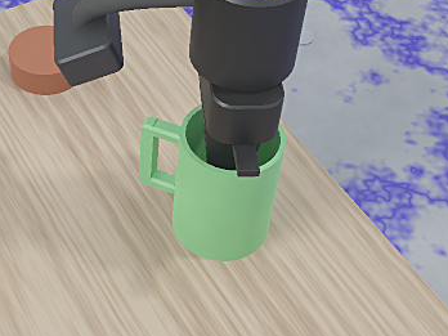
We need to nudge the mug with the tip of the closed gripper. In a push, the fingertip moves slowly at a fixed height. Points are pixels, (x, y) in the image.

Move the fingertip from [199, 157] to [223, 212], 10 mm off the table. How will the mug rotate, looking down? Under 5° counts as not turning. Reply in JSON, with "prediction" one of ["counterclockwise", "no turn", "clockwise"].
{"prediction": "clockwise"}
